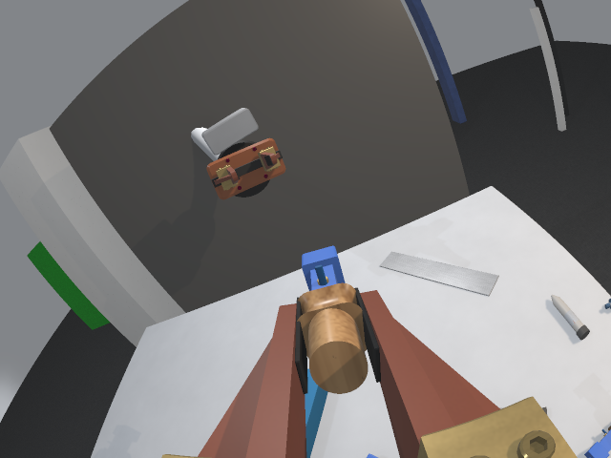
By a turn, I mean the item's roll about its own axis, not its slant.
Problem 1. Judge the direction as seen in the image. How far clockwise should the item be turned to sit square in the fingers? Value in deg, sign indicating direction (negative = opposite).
7

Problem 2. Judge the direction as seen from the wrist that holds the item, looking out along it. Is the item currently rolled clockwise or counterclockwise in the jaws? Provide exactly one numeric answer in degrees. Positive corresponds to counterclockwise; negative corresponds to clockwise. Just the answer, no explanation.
7

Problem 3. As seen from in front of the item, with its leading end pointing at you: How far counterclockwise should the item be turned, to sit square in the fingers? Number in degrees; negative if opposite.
7
